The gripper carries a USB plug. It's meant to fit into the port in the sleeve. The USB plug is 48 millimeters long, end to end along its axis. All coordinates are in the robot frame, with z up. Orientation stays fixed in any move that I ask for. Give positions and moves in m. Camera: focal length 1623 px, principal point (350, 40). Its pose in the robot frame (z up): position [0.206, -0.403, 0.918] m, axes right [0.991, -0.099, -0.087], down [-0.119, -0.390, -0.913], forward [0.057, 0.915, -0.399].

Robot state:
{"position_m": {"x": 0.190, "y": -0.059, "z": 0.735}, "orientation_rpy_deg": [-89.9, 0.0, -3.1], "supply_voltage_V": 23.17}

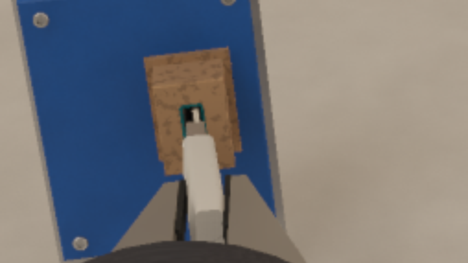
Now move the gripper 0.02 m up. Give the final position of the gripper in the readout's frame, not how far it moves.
{"x": 0.190, "y": -0.059, "z": 0.755}
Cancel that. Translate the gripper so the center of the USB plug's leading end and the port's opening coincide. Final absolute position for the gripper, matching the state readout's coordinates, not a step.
{"x": 0.190, "y": -0.054, "z": 0.737}
